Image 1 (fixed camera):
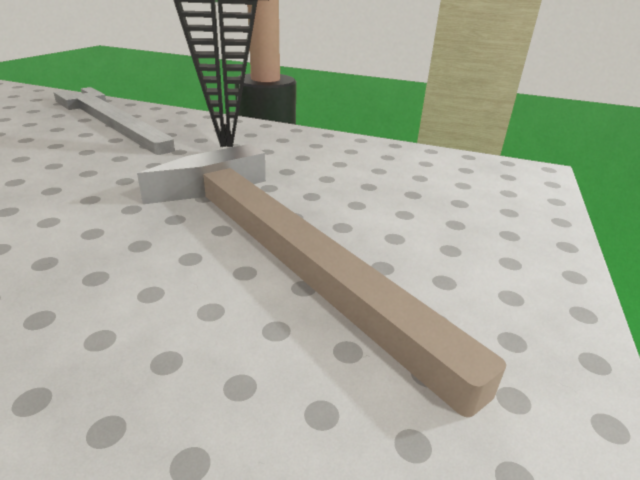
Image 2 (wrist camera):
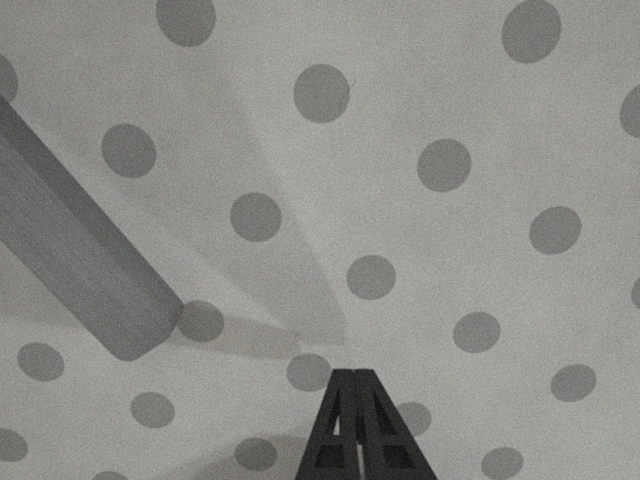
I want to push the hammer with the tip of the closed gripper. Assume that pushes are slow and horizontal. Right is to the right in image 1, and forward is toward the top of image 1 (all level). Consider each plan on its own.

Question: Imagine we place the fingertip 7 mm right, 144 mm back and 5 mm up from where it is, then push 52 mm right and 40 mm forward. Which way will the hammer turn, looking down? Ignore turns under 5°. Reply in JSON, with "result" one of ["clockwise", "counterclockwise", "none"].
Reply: {"result": "counterclockwise"}

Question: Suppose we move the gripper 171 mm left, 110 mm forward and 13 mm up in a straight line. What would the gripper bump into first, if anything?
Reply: Nothing

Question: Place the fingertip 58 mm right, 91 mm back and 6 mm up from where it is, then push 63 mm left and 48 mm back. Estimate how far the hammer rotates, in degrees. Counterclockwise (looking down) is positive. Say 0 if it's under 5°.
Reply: -51

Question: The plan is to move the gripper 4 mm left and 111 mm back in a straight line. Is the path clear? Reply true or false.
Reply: false

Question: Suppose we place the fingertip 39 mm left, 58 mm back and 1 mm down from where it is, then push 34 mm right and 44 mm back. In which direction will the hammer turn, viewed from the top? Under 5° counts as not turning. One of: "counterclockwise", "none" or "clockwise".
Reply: counterclockwise

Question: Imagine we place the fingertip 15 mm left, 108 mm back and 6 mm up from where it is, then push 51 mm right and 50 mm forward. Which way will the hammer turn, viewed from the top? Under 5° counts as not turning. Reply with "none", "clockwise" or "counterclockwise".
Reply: clockwise
